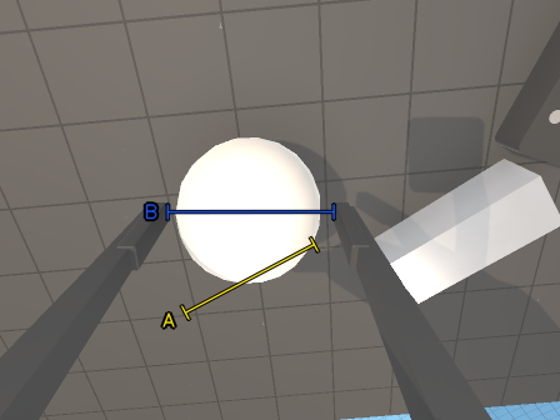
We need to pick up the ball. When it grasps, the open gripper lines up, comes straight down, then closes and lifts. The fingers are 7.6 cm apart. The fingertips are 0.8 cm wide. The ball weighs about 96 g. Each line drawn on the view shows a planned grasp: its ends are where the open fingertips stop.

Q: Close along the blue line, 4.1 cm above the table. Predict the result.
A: It's held firmly, and lifts cleanly.
